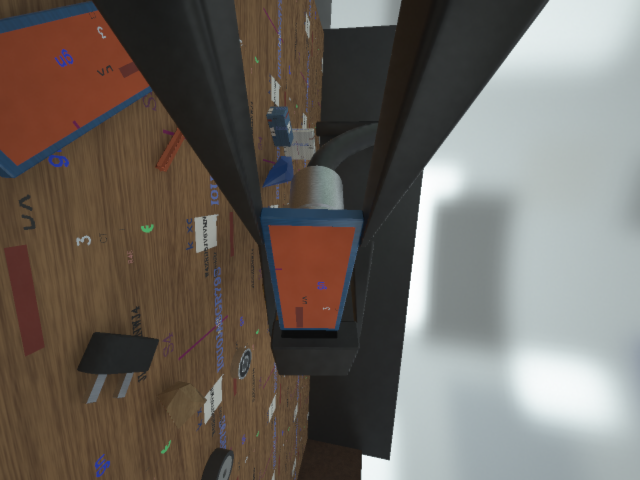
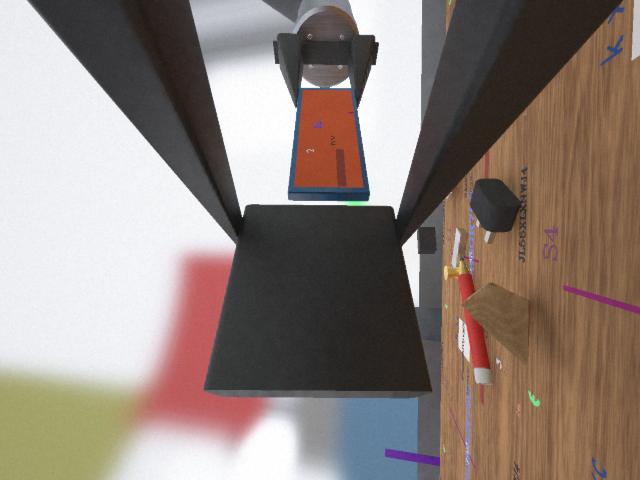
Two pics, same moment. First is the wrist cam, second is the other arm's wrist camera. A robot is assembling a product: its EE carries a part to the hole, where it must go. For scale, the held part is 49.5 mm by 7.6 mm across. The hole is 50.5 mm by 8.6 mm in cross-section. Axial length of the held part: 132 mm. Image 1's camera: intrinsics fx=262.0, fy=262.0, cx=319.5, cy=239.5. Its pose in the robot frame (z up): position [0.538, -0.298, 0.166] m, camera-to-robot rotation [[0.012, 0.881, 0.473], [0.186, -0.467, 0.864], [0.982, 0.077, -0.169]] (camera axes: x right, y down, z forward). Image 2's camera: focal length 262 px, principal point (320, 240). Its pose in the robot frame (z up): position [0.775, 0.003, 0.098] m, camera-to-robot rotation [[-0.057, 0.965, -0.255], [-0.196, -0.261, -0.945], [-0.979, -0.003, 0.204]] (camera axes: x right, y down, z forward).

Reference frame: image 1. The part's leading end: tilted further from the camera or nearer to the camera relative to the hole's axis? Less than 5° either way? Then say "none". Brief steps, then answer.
Leading end at (309, 326)
50 mm back along its center line: (310, 297)
If it were straight, that would be at (310, 297)
The difference has a component of 0.0 px further from the camera
At about 1.26 px/mm, that's 0.0 / 1.26 = 0.0 mm
Its back end leans asin(0.0 / 50) = 0° that way
Final answer: none
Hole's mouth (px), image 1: (309, 333)
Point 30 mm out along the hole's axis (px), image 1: (309, 319)
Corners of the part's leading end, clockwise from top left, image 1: (281, 322), (337, 322), (337, 329), (281, 329)
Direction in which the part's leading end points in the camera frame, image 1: [-0.04, 0.66, 0.75]
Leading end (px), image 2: (328, 197)
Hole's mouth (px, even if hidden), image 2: (329, 218)
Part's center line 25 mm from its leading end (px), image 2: (328, 170)
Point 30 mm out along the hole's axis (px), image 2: (328, 182)
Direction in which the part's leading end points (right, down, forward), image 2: [0.00, 0.81, -0.58]
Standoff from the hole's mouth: 16.8 mm
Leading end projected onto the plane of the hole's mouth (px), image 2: (329, 218)
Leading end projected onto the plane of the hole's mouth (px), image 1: (309, 333)
